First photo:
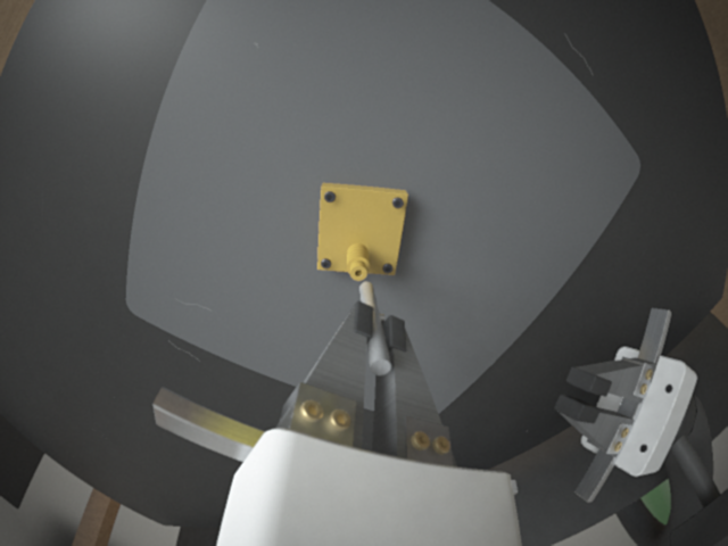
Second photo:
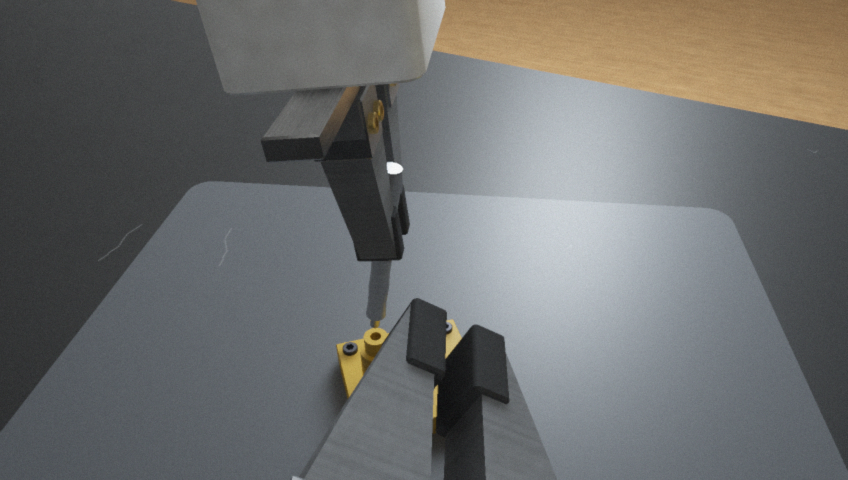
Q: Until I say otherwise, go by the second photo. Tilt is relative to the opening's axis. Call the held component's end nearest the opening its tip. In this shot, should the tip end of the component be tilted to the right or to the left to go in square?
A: It should be tilted to the right.
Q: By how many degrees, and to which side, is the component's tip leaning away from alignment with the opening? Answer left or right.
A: 8 degrees, left
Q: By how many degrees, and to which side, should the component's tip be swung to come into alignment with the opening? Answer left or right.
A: 8 degrees, right
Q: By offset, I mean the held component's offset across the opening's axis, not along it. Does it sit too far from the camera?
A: No.
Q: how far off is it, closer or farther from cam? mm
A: closer, 3.7 mm
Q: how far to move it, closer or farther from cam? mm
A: farther, 3.7 mm
